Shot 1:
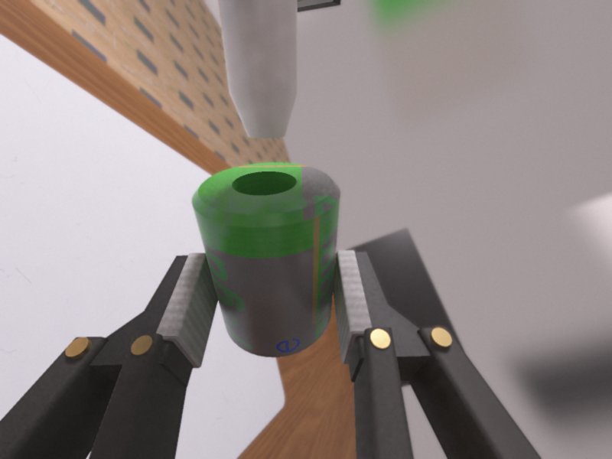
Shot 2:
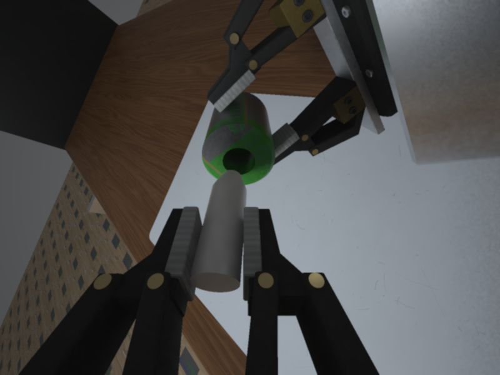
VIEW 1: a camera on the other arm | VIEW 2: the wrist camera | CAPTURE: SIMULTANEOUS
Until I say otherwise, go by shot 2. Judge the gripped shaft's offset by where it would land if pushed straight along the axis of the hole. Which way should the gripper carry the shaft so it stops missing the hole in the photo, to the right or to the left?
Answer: It should carry it to the right.

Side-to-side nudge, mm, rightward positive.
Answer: 3.6 mm

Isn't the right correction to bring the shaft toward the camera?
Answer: Yes

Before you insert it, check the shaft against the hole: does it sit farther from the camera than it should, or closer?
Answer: Farther

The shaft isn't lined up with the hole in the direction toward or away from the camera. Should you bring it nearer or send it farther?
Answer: Nearer

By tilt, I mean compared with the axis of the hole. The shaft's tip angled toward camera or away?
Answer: toward

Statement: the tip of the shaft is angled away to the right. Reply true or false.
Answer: true
